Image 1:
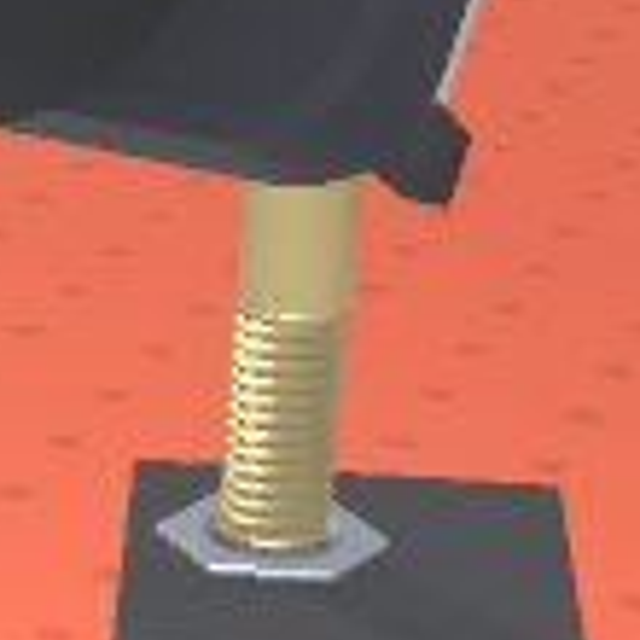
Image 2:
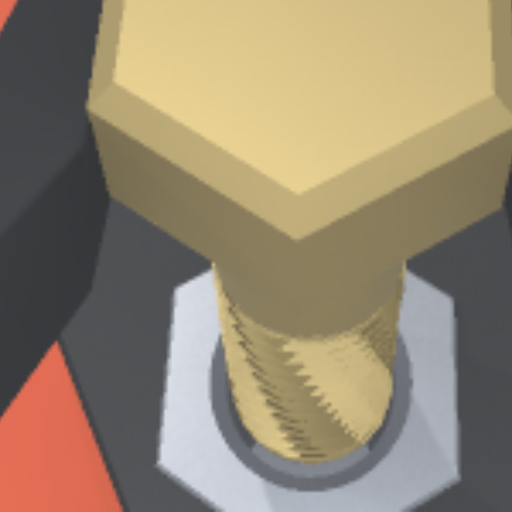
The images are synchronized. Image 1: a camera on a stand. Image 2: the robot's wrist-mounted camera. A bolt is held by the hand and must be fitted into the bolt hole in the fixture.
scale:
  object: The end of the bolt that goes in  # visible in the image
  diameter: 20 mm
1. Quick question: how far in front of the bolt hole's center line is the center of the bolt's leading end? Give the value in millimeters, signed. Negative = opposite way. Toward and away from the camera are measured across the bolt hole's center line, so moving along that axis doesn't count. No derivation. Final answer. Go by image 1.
0.0
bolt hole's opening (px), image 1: [272, 531]
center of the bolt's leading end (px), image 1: [272, 530]
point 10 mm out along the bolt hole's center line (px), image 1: [277, 479]
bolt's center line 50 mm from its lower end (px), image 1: [297, 261]
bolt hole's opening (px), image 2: [310, 378]
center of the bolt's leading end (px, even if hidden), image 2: [310, 377]
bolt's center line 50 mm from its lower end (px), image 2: [309, 205]
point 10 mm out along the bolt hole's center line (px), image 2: [310, 350]
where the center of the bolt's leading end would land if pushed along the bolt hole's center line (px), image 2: [310, 378]
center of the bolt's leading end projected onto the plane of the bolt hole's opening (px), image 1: [272, 531]
